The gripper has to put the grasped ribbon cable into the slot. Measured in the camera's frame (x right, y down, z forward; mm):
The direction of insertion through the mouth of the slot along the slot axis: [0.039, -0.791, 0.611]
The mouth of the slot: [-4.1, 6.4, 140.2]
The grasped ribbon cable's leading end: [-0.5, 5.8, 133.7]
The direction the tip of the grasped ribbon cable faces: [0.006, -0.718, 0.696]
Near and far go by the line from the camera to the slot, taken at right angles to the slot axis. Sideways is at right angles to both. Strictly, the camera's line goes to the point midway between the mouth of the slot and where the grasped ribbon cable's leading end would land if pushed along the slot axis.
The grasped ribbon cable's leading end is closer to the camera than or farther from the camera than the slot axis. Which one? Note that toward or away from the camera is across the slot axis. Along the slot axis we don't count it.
Closer
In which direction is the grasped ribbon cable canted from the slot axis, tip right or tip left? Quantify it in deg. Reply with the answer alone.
Left, 2°
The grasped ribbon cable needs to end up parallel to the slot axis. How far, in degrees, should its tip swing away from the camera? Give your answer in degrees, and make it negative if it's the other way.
-6
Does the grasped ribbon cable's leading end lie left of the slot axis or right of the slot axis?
Right
